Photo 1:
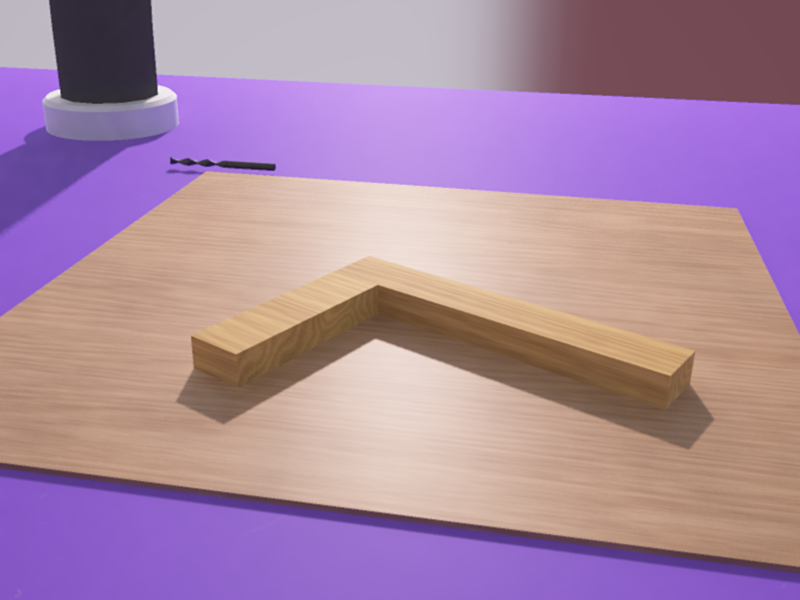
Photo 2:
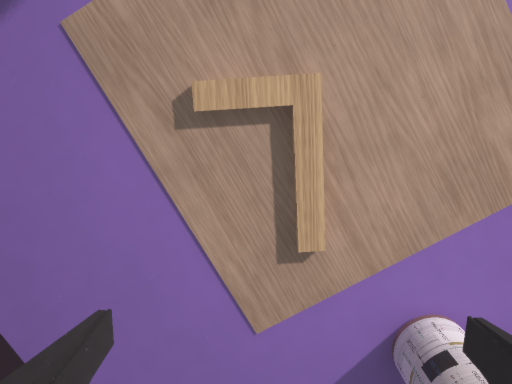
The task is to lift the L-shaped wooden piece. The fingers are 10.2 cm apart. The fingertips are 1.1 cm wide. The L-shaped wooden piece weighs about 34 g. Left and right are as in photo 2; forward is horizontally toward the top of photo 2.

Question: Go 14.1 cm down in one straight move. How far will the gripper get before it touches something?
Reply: All the way
